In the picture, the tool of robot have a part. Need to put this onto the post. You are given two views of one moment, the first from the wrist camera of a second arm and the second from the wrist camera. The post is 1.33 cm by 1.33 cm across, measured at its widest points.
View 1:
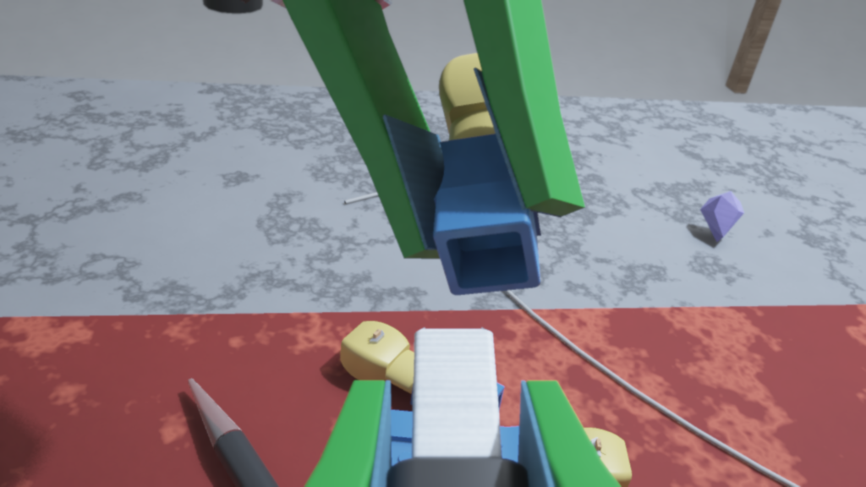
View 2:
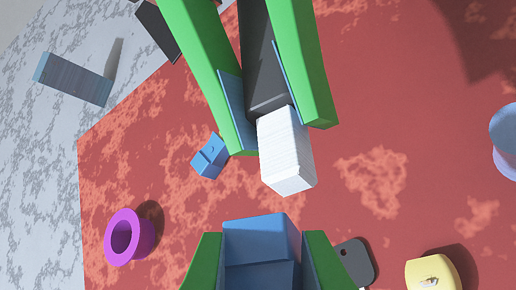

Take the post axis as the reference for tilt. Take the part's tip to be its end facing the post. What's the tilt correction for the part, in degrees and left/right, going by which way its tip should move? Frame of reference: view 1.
4° right

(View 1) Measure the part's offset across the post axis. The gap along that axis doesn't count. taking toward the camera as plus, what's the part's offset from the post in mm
+6.8 mm

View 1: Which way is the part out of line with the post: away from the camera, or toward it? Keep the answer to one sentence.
It is out of line toward the camera.

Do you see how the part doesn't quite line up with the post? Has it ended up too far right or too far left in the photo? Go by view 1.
It's ended up too far right.
